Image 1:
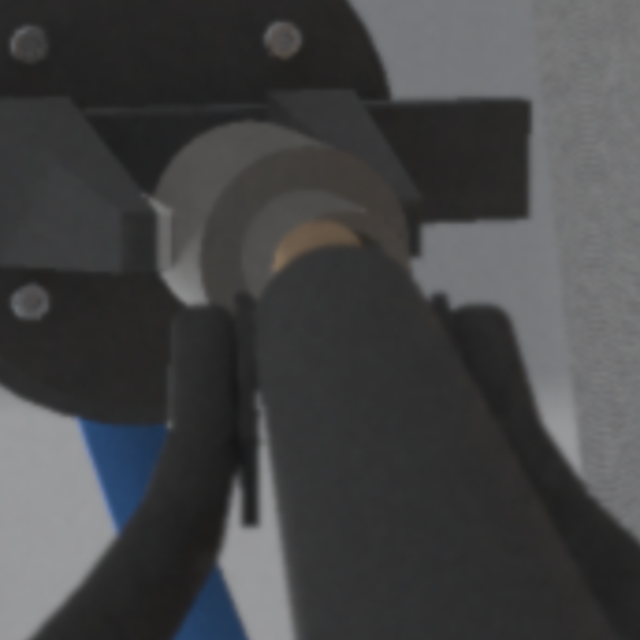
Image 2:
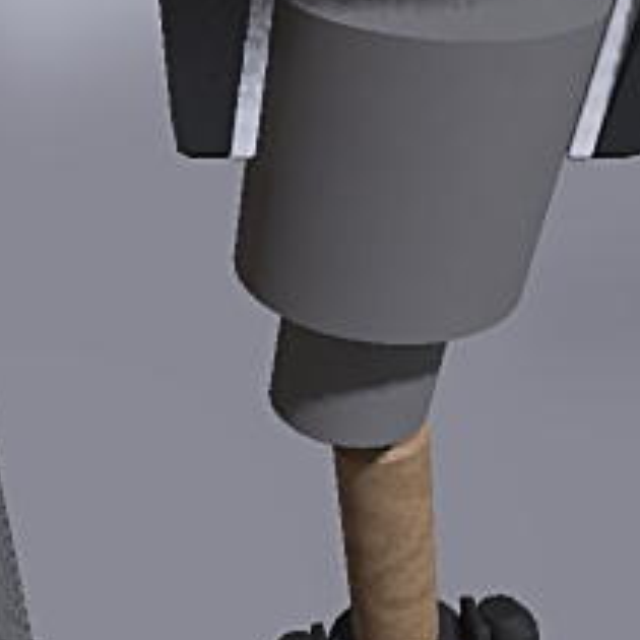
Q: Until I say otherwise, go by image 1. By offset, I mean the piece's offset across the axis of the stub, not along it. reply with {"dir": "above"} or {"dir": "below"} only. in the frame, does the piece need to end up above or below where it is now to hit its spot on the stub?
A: {"dir": "above"}

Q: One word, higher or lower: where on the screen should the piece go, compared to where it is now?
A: higher

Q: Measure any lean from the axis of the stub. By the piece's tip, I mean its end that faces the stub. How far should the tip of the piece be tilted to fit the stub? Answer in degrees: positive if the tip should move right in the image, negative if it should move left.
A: -15°

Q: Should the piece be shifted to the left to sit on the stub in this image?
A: Yes
